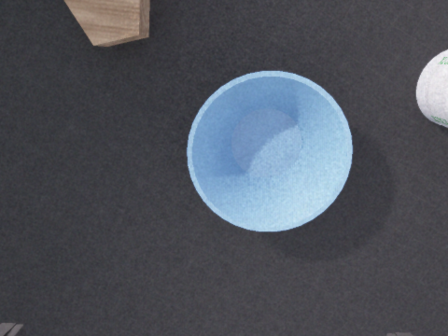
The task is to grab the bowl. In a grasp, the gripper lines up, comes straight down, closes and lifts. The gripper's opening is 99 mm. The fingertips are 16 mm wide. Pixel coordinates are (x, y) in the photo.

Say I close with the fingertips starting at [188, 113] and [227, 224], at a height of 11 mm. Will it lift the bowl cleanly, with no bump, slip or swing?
No.
